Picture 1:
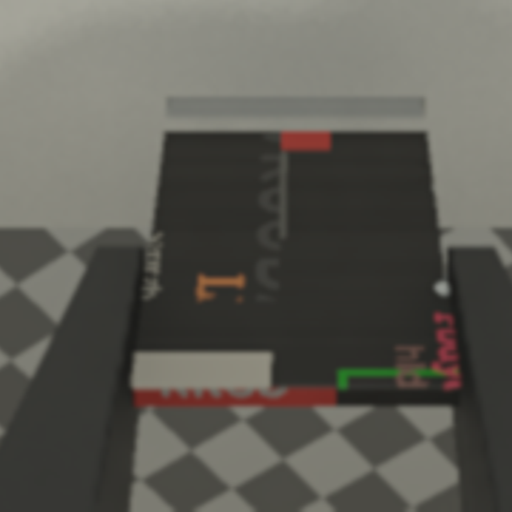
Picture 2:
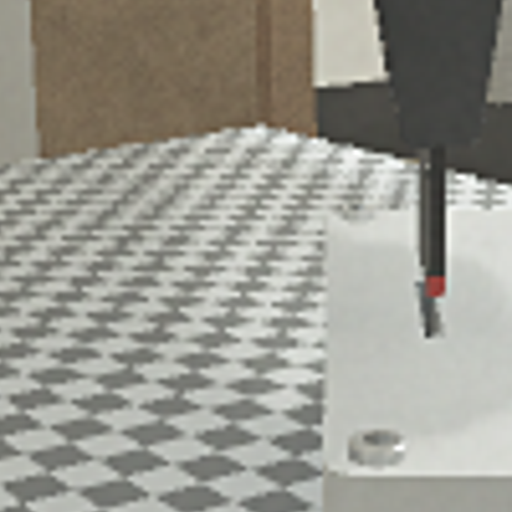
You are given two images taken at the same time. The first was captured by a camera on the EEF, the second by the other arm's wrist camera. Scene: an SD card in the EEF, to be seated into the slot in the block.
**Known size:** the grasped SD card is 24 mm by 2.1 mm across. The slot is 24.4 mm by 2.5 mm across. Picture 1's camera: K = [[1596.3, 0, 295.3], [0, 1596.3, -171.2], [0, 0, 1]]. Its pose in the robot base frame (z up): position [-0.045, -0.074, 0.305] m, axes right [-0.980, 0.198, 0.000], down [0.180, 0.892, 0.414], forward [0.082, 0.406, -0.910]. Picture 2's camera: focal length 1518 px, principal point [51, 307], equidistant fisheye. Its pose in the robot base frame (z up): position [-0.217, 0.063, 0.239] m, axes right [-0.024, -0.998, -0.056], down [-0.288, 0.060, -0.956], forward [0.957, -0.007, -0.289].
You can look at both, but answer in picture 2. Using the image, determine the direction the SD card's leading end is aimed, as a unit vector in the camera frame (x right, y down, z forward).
[0.06, 0.96, 0.29]
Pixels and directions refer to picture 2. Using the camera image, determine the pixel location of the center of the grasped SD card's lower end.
[429, 271]
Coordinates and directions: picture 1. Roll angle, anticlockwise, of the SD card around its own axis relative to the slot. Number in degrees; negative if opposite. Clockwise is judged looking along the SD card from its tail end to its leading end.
0
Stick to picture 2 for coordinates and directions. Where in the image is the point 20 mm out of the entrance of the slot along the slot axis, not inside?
[430, 161]
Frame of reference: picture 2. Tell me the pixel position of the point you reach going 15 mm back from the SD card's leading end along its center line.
[430, 160]
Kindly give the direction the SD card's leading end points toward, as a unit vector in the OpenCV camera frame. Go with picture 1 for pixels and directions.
[0.00, -0.41, 0.91]
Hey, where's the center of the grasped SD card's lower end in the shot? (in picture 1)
[295, 139]
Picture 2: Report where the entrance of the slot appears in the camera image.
[429, 308]
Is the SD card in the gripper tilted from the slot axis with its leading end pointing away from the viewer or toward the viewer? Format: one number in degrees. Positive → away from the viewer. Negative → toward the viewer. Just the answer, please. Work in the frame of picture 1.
0
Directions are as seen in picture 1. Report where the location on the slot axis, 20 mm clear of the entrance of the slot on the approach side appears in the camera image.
[295, 245]
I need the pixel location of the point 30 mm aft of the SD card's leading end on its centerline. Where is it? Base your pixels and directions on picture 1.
[295, 377]
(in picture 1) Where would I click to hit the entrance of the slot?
[295, 107]
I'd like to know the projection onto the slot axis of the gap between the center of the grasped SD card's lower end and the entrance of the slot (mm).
5.1 mm
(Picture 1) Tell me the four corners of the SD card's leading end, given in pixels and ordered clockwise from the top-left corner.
[164, 130], [427, 130], [426, 149], [165, 149]
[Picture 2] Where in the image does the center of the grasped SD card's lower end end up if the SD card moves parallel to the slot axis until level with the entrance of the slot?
[429, 308]
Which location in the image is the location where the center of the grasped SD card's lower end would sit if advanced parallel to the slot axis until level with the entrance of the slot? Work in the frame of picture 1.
[295, 107]
